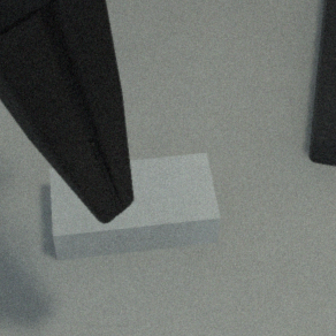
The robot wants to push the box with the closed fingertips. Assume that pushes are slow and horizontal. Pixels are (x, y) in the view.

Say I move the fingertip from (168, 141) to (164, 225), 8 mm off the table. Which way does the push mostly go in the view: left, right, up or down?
down

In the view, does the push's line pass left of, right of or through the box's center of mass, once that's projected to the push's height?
Right of it

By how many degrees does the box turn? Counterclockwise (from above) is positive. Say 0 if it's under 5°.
-35
